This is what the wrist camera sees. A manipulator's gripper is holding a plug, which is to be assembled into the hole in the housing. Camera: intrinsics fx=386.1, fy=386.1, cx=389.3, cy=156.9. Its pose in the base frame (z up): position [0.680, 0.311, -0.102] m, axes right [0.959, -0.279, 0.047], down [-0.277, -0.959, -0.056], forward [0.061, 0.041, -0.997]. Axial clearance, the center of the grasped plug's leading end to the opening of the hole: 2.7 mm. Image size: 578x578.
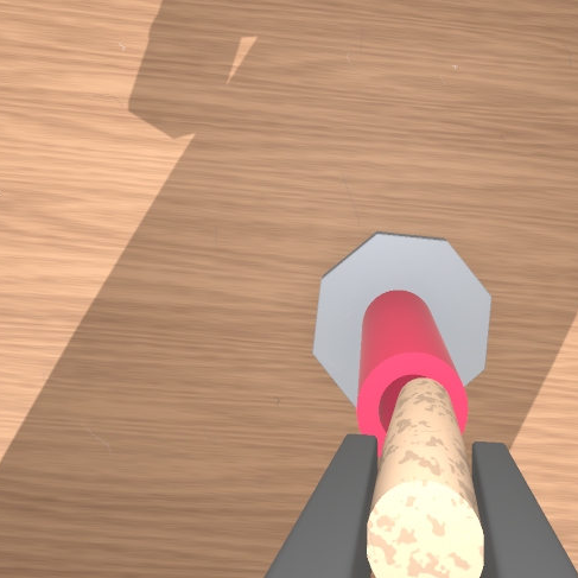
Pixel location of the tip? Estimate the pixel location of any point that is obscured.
(424, 406)

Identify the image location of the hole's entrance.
(412, 409)

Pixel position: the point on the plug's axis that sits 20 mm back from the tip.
(424, 461)

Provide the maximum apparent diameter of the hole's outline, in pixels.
71

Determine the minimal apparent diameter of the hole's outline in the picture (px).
67

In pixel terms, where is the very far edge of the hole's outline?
(419, 444)

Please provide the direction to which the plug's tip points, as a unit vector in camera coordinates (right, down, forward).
[0.09, 0.08, 0.99]

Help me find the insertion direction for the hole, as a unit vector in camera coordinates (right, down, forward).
[-0.05, 0.06, 1.00]

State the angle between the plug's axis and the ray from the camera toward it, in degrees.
27.9

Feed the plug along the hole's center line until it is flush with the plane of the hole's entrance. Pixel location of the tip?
(422, 400)

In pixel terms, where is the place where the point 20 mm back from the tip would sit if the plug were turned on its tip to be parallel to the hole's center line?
(437, 464)

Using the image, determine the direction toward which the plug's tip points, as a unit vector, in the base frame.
[0.12, -0.06, -0.99]

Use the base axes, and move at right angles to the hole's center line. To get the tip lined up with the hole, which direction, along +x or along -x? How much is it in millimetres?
3.1 mm -x

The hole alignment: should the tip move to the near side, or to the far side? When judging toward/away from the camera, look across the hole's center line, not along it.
Far side

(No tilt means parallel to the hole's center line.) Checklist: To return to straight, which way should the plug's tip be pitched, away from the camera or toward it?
The tip should be pitched 3.1° toward the camera.

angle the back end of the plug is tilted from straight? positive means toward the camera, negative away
+3.1°

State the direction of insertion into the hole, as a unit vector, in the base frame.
[0.00, 0.00, -1.00]
